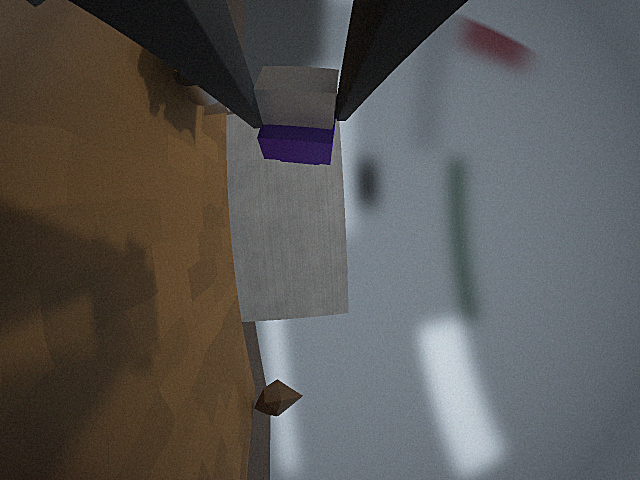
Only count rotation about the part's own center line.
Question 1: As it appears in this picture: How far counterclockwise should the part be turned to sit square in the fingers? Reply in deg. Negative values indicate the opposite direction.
13
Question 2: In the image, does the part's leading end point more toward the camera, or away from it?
away
